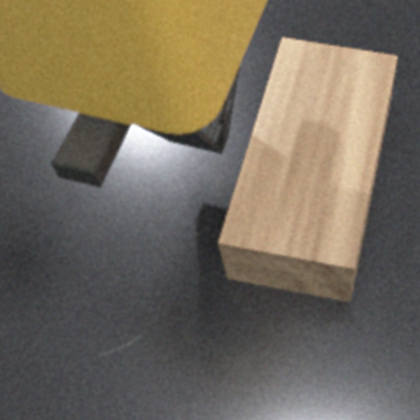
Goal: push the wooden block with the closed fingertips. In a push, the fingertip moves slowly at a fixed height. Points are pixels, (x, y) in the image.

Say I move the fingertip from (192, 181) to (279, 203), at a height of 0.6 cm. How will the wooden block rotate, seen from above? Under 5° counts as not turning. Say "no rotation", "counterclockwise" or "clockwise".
counterclockwise
